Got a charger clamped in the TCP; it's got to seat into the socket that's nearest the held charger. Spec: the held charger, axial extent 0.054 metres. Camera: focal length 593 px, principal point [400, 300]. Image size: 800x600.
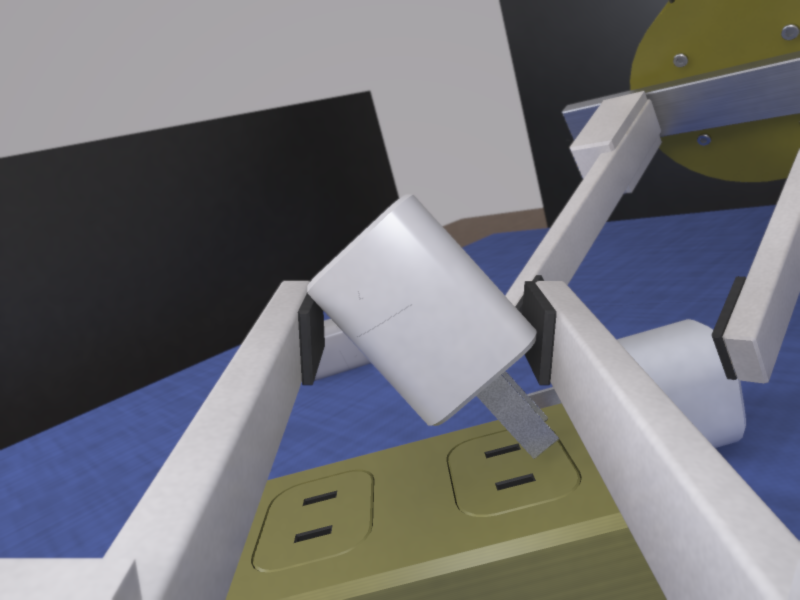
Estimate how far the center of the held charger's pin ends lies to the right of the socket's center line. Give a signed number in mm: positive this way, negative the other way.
+7.9
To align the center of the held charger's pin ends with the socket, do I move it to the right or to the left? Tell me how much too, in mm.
7.9 mm left
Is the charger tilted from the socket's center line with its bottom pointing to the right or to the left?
right
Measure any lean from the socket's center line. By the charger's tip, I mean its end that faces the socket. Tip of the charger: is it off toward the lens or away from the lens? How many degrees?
Toward the lens, 7°
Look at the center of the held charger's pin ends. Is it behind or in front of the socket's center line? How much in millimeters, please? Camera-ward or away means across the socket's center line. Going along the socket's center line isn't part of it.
2.0 mm behind
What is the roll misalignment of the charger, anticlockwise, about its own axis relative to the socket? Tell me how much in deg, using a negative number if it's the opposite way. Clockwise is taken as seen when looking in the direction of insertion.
-2
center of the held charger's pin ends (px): [541, 437]
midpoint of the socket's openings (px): [508, 465]
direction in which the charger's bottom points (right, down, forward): [0.67, 0.74, 0.02]
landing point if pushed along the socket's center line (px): [545, 453]
